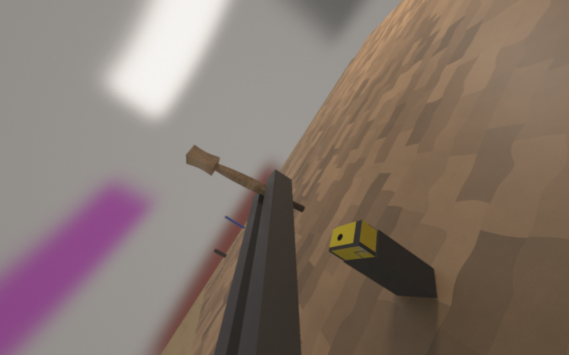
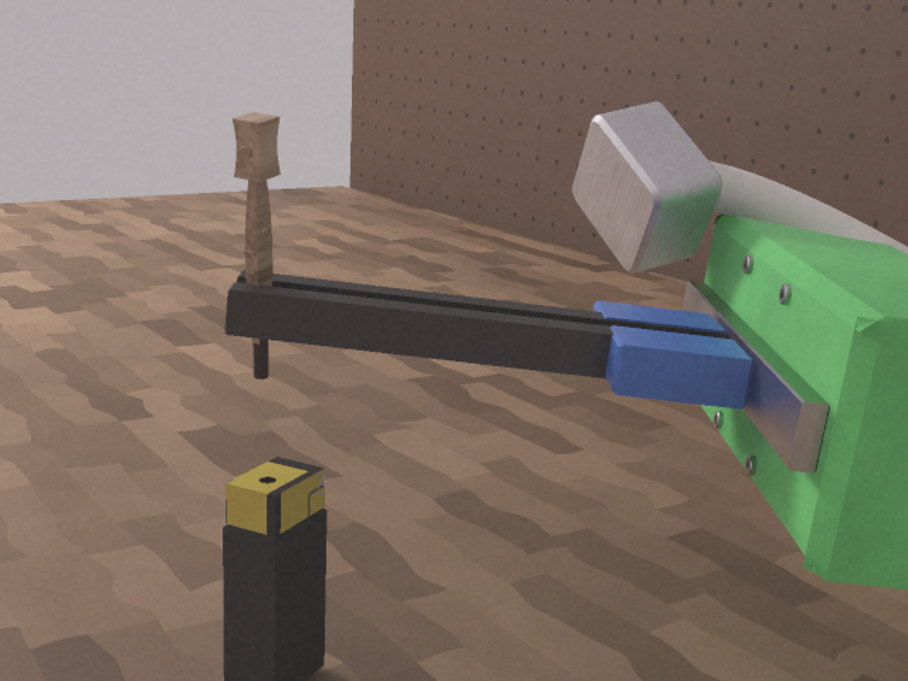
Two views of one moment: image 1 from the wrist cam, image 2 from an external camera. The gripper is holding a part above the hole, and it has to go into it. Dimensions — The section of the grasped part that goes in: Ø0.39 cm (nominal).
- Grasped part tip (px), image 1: (303, 209)
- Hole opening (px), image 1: (339, 237)
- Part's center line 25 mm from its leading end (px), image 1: (262, 189)
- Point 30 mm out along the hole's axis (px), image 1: (298, 210)
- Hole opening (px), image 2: (267, 480)
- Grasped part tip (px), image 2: (261, 376)
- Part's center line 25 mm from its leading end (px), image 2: (259, 283)
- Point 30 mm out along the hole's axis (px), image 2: (268, 368)
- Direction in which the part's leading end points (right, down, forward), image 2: [-0.05, 0.92, 0.40]
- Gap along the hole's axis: 28 mm
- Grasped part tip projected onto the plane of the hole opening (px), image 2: (261, 478)
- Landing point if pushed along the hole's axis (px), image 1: (340, 234)
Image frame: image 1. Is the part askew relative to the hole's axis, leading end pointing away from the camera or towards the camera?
Towards
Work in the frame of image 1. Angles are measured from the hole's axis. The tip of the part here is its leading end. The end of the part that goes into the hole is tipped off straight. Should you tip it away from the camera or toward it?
away
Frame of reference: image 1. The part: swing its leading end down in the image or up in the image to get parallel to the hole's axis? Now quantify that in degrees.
7° down
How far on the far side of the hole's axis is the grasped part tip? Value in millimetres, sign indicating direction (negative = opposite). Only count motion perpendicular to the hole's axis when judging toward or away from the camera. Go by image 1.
1
